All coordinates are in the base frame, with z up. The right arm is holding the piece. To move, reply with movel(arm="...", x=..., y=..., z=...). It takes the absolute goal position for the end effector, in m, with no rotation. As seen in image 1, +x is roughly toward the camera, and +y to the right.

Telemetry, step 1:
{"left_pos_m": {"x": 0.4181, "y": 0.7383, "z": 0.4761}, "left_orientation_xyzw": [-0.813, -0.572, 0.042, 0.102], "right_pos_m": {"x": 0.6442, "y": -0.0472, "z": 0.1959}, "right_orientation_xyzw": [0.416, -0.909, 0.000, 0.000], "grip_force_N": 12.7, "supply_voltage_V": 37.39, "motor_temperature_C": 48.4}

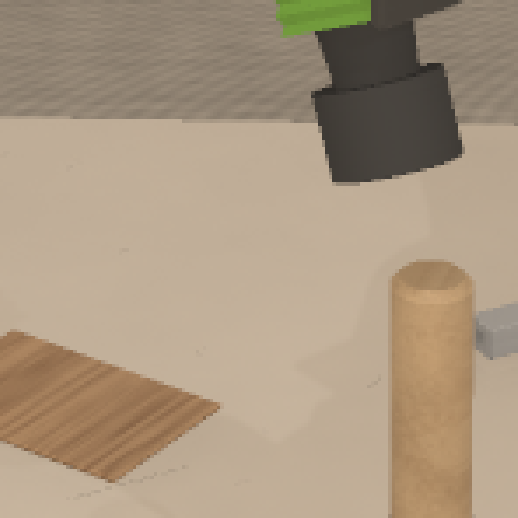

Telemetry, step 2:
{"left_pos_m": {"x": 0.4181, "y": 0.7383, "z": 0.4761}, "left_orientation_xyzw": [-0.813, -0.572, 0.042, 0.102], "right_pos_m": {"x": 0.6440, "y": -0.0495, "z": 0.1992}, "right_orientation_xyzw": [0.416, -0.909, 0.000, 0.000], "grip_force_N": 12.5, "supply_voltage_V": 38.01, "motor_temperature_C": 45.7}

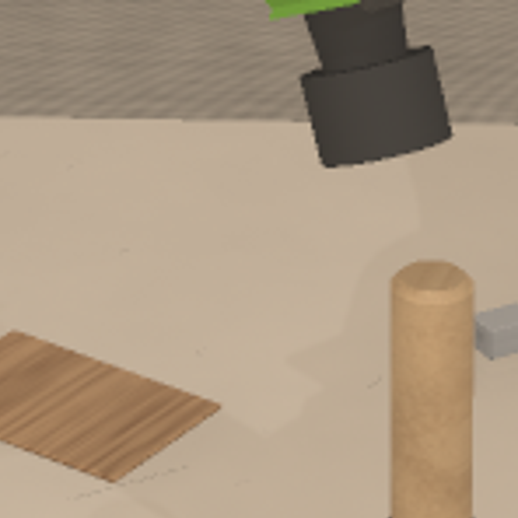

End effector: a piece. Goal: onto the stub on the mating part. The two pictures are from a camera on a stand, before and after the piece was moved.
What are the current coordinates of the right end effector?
{"x": 0.6440, "y": -0.0495, "z": 0.1992}
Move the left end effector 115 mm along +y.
movel(arm="left", x=0.4181, y=0.8533, z=0.4761)
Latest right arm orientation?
[0.416, -0.909, 0.000, 0.000]
